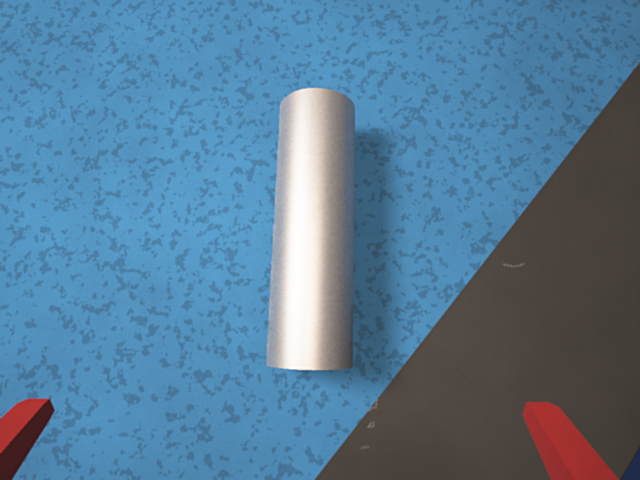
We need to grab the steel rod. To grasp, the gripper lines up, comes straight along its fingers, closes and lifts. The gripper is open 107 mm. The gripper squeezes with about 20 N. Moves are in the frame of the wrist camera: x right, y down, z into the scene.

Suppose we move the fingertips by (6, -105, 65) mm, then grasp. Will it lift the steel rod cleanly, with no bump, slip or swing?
No

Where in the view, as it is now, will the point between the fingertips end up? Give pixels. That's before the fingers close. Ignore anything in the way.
(314, 66)

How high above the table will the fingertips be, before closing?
61 mm
